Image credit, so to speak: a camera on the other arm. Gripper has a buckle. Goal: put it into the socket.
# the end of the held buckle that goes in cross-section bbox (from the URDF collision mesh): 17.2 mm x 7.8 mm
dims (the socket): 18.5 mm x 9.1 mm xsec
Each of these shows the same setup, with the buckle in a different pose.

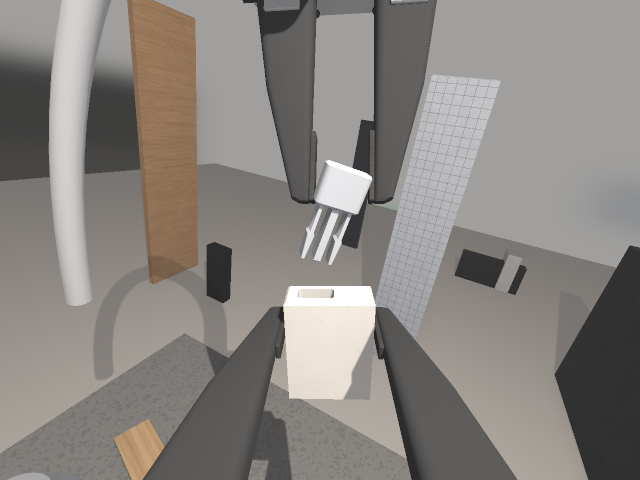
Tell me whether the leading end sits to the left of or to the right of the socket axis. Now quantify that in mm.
0.0 mm
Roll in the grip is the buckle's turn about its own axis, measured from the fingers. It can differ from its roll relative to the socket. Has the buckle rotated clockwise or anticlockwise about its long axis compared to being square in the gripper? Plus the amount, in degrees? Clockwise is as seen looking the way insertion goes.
anticlockwise, 15°
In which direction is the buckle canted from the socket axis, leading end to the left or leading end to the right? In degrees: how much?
left, 20°
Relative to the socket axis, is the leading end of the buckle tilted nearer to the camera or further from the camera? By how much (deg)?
further, 1°

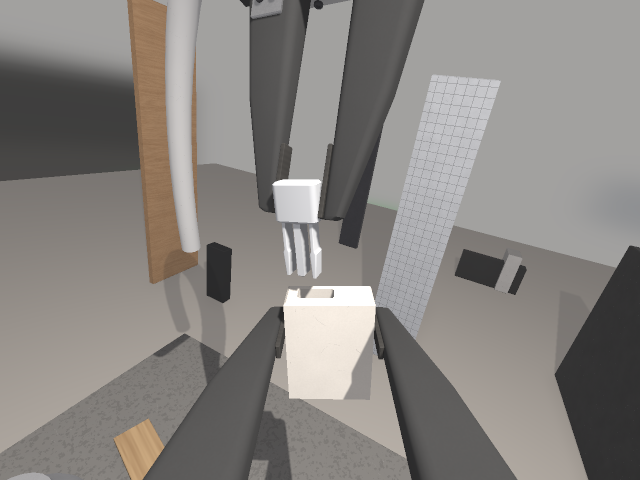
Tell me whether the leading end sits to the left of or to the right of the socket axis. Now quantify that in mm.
left, 5.5 mm
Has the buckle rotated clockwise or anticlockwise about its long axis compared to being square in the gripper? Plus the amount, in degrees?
anticlockwise, 5°
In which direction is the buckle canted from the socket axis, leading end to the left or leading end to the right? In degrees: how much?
right, 3°
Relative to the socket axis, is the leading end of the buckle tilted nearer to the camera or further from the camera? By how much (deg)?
nearer, 1°

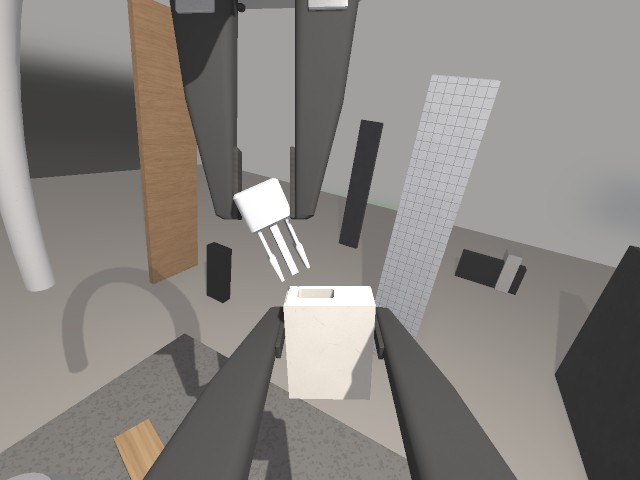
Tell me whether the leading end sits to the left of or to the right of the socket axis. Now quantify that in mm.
left, 10.4 mm
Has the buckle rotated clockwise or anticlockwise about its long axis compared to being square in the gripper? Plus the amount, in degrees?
anticlockwise, 21°
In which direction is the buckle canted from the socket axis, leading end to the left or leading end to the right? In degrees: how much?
right, 21°
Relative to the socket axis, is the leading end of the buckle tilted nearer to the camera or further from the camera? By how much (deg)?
nearer, 1°

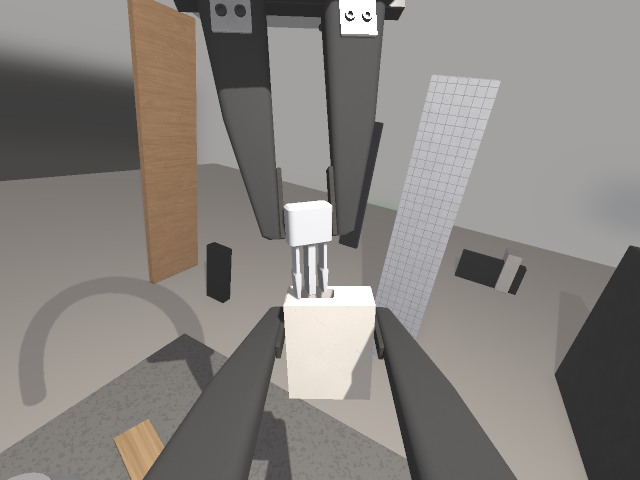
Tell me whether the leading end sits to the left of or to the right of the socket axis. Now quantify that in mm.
left, 2.9 mm
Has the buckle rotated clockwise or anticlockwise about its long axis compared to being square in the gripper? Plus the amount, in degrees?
anticlockwise, 12°
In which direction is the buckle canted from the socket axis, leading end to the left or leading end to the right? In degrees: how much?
0°
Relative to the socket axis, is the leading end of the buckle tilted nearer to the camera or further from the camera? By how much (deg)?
0°

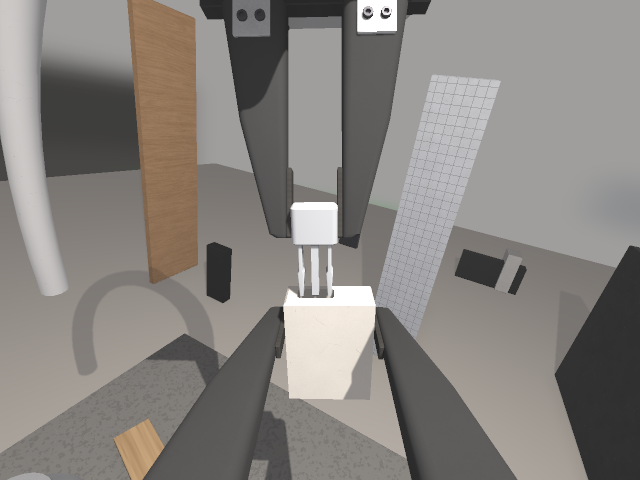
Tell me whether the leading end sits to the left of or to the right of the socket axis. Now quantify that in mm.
0.0 mm
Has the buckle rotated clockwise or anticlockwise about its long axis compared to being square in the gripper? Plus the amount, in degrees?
0°
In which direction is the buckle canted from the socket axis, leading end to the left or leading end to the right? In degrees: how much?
0°
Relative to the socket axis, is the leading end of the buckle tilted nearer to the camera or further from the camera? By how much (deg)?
0°

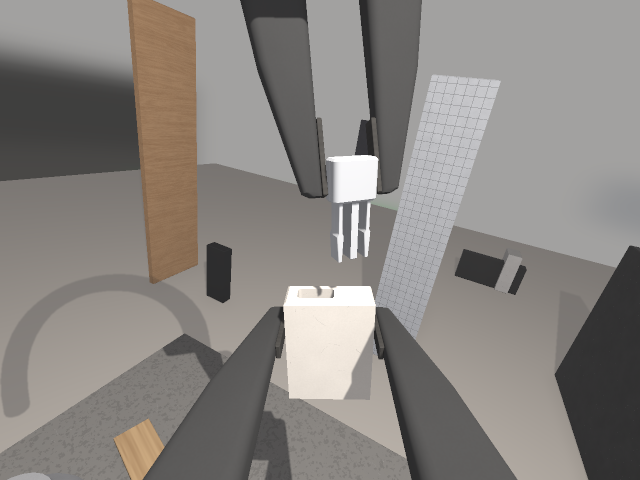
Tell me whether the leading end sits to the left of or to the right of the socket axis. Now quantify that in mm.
right, 16.3 mm
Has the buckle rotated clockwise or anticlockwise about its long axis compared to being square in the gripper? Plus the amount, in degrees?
anticlockwise, 12°
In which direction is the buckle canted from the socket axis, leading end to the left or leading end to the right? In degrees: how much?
0°
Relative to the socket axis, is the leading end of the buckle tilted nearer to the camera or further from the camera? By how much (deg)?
further, 1°

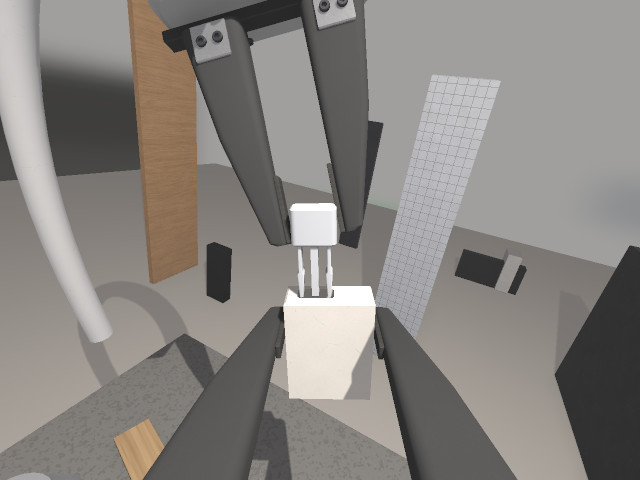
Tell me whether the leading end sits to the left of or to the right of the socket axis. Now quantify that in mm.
0.0 mm
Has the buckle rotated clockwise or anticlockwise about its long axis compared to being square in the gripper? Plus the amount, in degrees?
0°
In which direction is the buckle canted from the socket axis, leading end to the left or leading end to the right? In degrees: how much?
right, 1°
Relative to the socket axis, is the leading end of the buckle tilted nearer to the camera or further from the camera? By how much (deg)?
0°

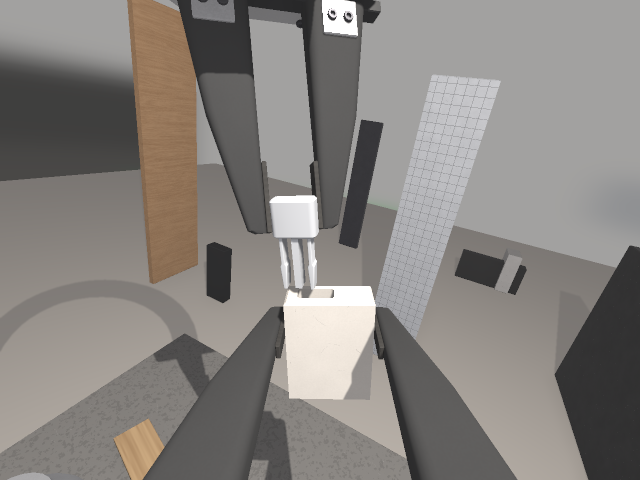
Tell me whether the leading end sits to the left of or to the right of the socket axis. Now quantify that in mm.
left, 7.6 mm
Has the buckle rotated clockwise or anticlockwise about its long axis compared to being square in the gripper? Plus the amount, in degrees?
clockwise, 28°
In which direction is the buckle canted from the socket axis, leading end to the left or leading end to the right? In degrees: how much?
right, 3°
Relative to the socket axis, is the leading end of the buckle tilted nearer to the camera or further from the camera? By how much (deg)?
0°
